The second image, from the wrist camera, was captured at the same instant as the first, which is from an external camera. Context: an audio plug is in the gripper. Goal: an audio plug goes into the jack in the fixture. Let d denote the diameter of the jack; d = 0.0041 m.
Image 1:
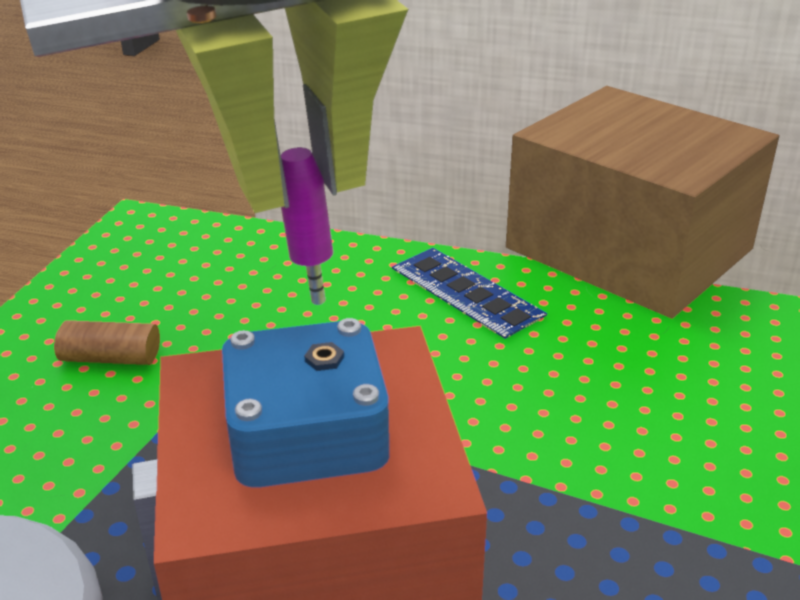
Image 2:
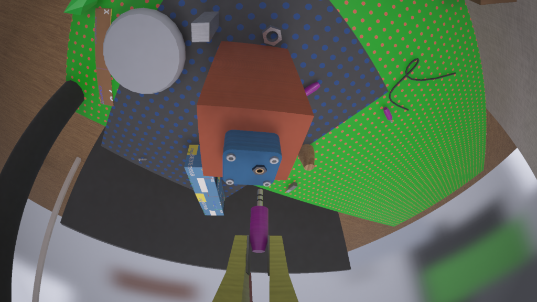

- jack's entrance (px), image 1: [324, 353]
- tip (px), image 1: [318, 302]
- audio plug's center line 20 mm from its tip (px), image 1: [307, 232]
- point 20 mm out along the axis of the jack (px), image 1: [319, 286]
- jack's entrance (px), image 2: [259, 171]
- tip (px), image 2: [260, 189]
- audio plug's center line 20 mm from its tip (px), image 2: [259, 218]
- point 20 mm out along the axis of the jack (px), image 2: [261, 196]
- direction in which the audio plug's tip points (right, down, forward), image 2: [0.00, -0.75, 0.66]
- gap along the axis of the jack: 15.2 mm
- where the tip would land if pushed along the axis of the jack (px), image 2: [259, 170]
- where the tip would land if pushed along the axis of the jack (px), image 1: [322, 351]

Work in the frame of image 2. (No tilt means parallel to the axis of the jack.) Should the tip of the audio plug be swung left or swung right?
It should be swung left.

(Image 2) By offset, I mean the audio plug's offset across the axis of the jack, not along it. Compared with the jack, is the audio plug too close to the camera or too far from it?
Too close
